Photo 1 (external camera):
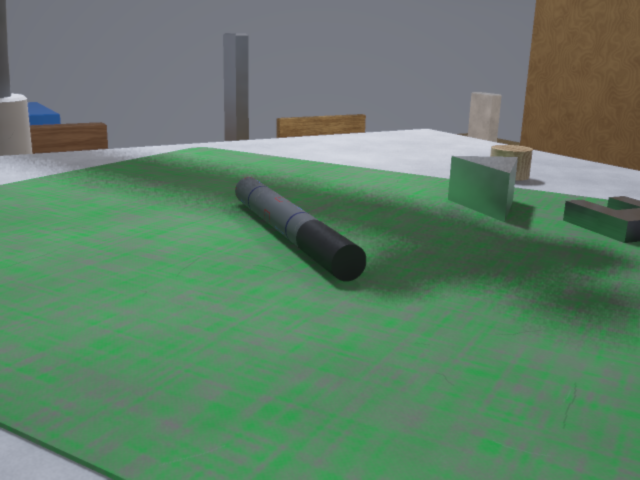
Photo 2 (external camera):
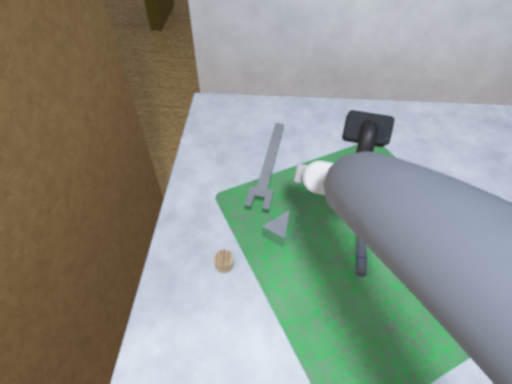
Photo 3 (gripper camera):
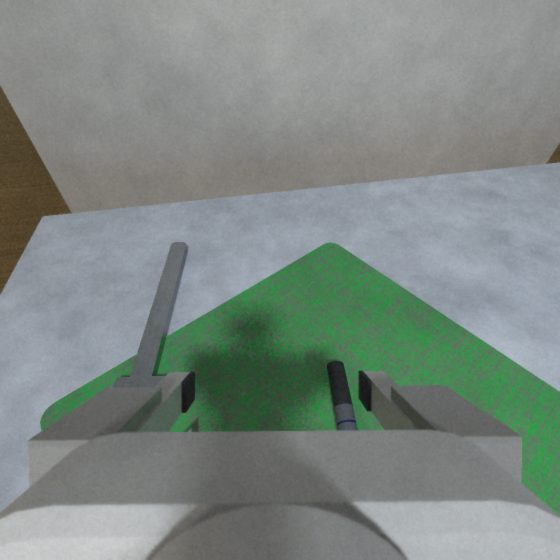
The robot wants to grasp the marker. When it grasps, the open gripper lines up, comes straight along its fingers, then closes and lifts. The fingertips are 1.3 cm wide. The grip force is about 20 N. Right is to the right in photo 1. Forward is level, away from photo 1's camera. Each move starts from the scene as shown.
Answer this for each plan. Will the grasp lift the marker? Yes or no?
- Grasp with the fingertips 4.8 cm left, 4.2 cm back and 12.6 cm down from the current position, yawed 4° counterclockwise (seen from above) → No
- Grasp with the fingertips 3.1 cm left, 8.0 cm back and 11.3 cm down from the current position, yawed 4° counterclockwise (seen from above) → No
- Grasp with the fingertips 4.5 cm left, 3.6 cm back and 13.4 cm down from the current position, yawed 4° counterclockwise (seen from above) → Yes
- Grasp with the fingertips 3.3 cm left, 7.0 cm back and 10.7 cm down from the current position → No
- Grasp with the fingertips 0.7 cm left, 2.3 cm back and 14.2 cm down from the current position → No
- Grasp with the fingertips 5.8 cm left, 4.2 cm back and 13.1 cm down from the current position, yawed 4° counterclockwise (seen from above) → Yes
